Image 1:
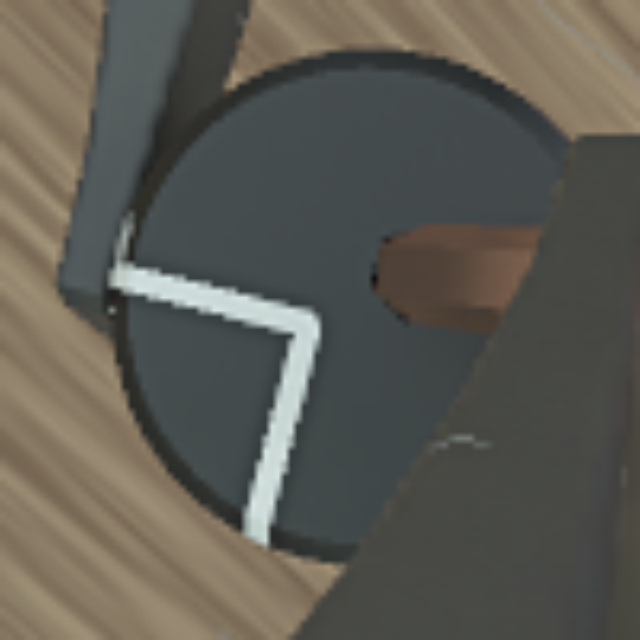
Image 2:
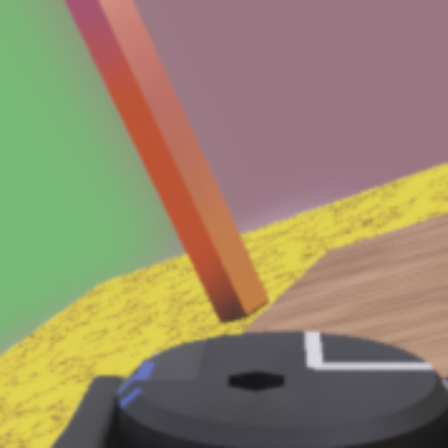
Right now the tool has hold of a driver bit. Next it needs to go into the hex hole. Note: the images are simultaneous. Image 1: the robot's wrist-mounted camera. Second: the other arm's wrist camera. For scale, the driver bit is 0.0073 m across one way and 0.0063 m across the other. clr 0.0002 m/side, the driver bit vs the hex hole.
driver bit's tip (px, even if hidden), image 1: x=417, y=273
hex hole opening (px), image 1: x=418, y=273
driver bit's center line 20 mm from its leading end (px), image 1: x=495, y=280
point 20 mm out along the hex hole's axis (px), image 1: x=376, y=260
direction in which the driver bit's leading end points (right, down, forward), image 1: [-0.39, -0.02, 0.92]
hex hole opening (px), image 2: x=256, y=380
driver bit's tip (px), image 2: x=244, y=311
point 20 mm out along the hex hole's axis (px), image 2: x=254, y=212
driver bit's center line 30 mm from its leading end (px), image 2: x=127, y=62
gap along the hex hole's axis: 9 mm
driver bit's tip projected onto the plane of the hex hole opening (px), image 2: x=245, y=380
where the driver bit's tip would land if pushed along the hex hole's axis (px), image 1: x=433, y=278
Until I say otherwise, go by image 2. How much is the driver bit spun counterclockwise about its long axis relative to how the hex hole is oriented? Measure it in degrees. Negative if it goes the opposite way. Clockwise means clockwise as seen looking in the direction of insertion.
9
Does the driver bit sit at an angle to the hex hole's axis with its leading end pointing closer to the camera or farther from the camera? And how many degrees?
farther, 1°
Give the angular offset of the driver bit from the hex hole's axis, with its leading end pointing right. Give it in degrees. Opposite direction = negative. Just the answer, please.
24
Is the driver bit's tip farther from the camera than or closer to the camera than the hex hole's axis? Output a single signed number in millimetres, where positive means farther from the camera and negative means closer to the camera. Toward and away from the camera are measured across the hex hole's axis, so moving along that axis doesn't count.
0
